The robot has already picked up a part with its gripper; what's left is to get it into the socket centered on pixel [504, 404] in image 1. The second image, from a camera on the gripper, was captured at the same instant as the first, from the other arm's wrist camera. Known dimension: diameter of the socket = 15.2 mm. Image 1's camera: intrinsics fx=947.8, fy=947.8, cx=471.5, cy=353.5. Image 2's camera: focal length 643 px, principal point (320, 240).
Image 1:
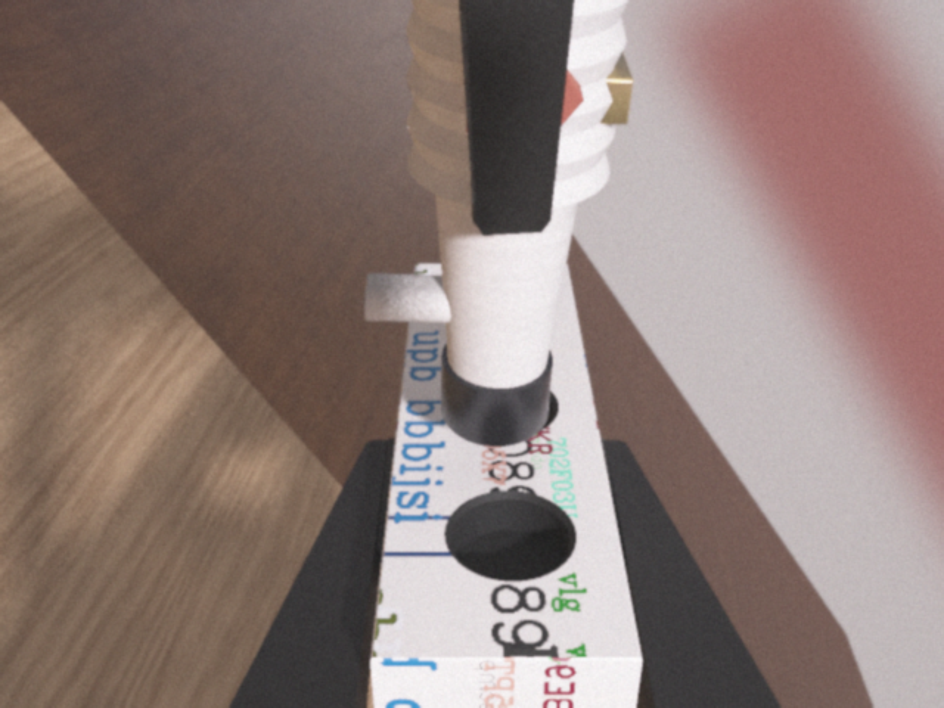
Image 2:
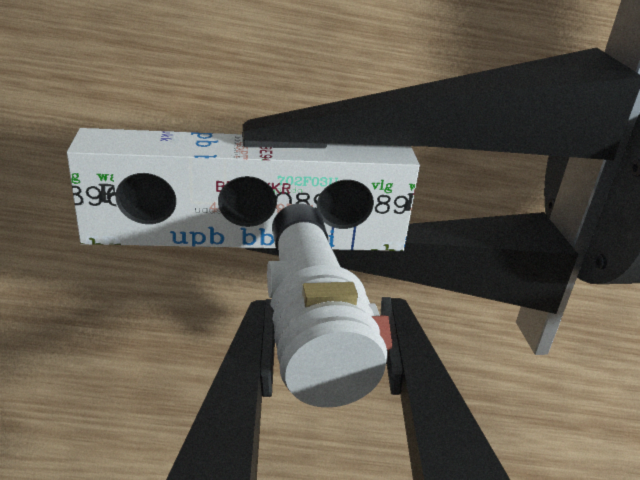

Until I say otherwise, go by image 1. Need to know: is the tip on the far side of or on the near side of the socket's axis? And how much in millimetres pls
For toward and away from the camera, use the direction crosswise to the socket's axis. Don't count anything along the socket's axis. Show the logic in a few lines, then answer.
Image 1: tip at (494, 412), socket at (504, 404)
Image 2: tip at (297, 224), socket at (247, 202)
Let g be the gap along the axis, d the offset away from image 1's camera, and s the offset to the right in image 1
s ≈ -1.4 mm
In image 1 it looks -1.1 mm out along the axis: 0.82 g + 0.57 d = -1.1
In image 2 it looks 14.0 mm across the axis (right is positive): -1.0 d + 0.04 s = 14.0
Solving: g = 8.4 mm, d = -14.1 mm
=> 14.1 mm to the near side
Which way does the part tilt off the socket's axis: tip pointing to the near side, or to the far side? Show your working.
If it were straight, the part would be seen about 54° from end-on
It's seen about 50° from end-on
Its rear end leans 54 - 50 = 4° to the near side, so its tip points to the far side
=> Far side
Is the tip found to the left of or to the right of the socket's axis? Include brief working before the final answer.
Tip at (494, 412), socket at (504, 404)
Gap along the axis ≈ 8.6 mm
Pushed straight in, it lands at (493, 462)
Its miss has a component of 9.6 px left
Scale that way ≈ 6.81 px/mm
Offset = 9.6 / 6.81 = 1.4 mm
=> Left
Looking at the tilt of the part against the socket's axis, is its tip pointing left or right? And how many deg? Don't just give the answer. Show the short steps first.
Tip at (494, 412)
20 mm back along its center line: (501, 288)
If it were straight, that would be at (496, 281)
The difference has a component of 5.3 px right
At about 8.08 px/mm, that's 5.3 / 8.08 = 0.7 mm
Its rear end leans asin(0.7 / 20) = 2° that way, so its tip points left
=> 2° left
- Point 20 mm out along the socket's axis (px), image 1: (506, 289)
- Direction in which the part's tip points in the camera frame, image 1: [-0.03, 0.80, 0.59]
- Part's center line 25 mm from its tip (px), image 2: (310, 276)
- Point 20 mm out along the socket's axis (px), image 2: (246, 240)
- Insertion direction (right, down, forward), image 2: [-0.08, -0.56, 0.83]
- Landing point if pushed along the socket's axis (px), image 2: (295, 209)
